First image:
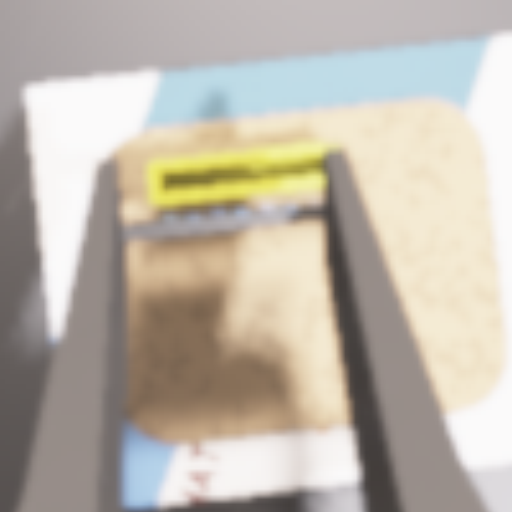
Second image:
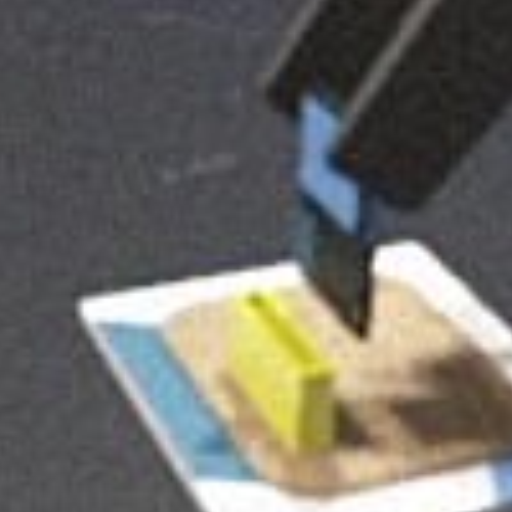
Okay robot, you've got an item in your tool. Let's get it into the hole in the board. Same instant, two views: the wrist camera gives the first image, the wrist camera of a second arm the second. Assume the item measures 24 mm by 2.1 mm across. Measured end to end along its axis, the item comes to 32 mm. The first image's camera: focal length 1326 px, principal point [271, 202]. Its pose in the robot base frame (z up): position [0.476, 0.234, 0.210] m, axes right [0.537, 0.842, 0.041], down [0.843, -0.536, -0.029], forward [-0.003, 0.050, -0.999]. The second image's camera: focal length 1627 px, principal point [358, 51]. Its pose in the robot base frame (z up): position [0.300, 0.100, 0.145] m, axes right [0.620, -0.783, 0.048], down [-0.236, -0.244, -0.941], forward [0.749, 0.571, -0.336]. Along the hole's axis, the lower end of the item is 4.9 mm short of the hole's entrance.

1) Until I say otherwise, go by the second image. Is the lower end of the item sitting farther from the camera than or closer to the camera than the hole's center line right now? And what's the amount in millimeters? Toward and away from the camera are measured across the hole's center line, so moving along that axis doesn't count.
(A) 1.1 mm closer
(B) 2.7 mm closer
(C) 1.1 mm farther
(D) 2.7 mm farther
A
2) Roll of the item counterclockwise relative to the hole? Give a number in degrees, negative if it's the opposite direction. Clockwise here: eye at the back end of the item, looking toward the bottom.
-0.3
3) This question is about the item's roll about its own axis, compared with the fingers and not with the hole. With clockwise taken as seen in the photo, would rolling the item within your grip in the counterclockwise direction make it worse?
Yes
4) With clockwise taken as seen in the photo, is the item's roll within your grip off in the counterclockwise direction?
Yes
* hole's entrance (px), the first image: [246, 172]
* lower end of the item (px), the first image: [222, 219]
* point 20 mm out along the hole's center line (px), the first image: [249, 164]
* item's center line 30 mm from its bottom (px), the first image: [224, 222]
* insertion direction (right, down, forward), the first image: [-0.04, 0.03, 1.00]
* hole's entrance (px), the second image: [280, 328]
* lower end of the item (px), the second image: [330, 305]
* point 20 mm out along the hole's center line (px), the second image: [285, 210]
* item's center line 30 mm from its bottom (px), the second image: [344, 122]
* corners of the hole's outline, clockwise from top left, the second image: [240, 293], [259, 290], [324, 366], [303, 370]
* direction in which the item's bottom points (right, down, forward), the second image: [-0.07, 0.94, 0.32]
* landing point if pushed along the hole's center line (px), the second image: [329, 334]
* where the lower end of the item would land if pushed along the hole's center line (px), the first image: [221, 219]
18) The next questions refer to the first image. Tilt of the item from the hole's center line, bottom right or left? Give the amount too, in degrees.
left, 0.4 degrees
